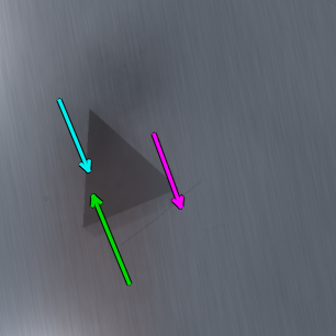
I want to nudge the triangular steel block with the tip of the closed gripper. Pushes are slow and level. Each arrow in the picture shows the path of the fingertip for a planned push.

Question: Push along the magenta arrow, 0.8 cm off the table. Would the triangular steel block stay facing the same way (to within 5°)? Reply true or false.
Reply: false
